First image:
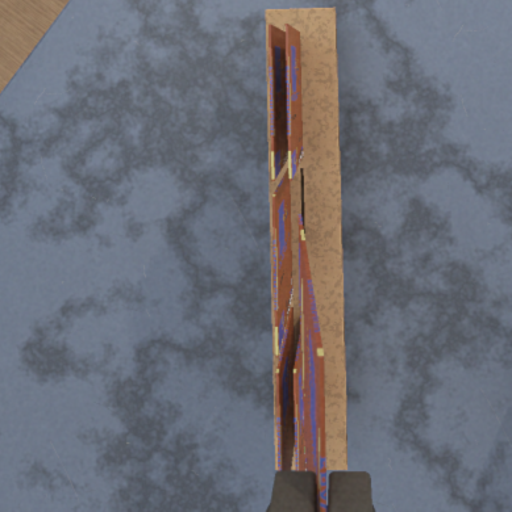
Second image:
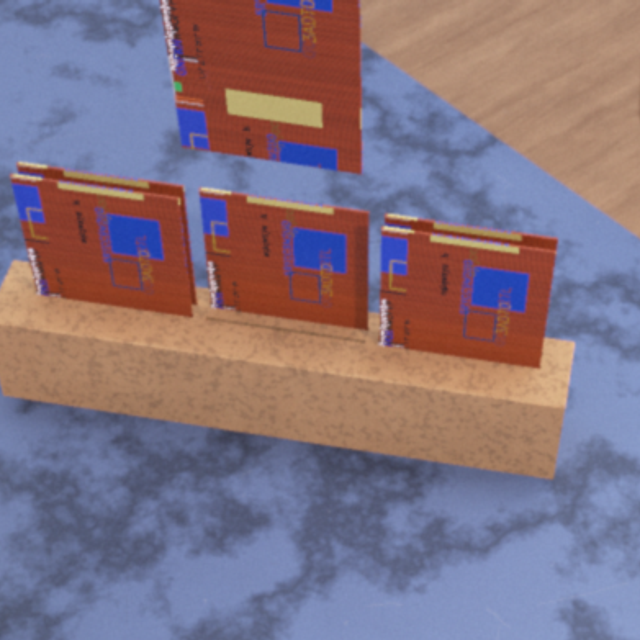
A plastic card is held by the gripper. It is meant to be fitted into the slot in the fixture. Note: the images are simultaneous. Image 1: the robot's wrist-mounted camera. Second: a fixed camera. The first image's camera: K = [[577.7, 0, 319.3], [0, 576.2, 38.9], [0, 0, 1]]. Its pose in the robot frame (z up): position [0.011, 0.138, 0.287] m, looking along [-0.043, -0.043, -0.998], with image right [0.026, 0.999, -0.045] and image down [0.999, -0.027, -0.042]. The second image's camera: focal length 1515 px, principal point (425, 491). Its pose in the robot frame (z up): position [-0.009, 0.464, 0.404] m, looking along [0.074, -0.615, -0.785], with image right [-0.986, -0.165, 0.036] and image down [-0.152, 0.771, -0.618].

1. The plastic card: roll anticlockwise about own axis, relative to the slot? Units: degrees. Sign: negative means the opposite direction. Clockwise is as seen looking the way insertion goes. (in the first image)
-0.4

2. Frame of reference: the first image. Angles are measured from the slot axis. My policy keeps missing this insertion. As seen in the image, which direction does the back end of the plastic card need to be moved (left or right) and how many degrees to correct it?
Left, 6.4 degrees

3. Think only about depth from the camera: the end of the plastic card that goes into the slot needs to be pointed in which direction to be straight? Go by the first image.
Toward the camera

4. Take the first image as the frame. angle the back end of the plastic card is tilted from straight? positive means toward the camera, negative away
+2.1°
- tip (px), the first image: (301, 306)
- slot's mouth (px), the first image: (303, 231)
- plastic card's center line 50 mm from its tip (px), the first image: (310, 403)
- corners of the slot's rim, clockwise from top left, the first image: (300, 170), (303, 170), (306, 294), (303, 294)
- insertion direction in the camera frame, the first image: [0.04, 0.04, 1.00]
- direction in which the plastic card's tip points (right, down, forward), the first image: [-0.07, 0.05, 1.00]
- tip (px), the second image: (272, 160)
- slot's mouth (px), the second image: (285, 329)
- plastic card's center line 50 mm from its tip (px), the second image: (260, 26)
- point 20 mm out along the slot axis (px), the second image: (283, 286)
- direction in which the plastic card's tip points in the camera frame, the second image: [-0.03, 0.52, 0.85]
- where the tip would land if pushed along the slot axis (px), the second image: (281, 340)
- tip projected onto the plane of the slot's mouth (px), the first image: (314, 232)

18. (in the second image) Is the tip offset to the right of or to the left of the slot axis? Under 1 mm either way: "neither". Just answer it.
left
